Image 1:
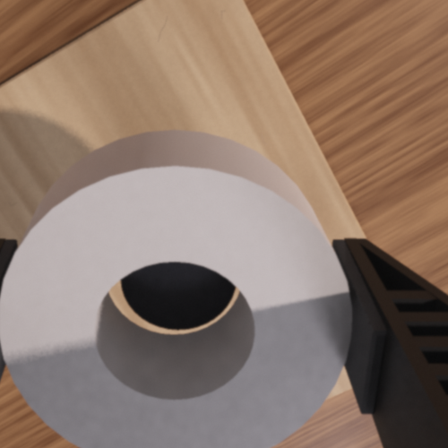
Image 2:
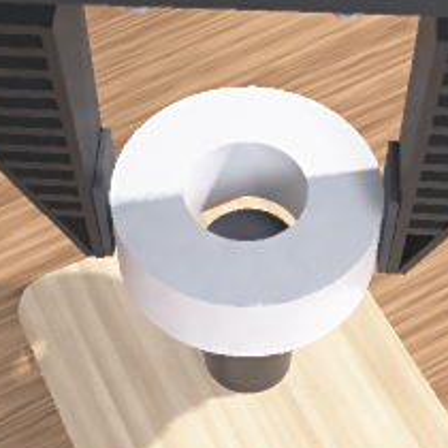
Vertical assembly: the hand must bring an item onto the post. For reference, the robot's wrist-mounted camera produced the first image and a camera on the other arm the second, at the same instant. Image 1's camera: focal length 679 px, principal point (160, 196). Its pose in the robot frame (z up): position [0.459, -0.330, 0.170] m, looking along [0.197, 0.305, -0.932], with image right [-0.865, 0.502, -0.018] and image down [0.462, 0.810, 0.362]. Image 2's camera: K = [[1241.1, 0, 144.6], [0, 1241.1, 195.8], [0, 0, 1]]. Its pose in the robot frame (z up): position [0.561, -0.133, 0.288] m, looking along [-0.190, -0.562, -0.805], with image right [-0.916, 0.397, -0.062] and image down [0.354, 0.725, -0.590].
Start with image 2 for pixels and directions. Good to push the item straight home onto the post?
Yes. It's lined up and straight, so slide it straight on.
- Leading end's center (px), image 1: (173, 275)
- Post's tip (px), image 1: (178, 280)
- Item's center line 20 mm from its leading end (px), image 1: (174, 331)
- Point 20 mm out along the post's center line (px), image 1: (179, 336)
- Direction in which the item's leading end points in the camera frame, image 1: [0.01, -0.36, 0.93]
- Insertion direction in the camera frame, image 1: [0.02, -0.36, 0.93]
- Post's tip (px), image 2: (248, 249)
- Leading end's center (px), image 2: (245, 243)
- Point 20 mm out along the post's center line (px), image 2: (249, 197)
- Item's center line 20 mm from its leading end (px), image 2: (245, 191)
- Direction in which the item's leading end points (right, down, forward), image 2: [0.06, 0.59, 0.81]
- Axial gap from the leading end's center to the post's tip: 0 mm
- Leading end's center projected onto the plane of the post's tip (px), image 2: (245, 244)
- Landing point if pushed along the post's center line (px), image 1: (173, 274)
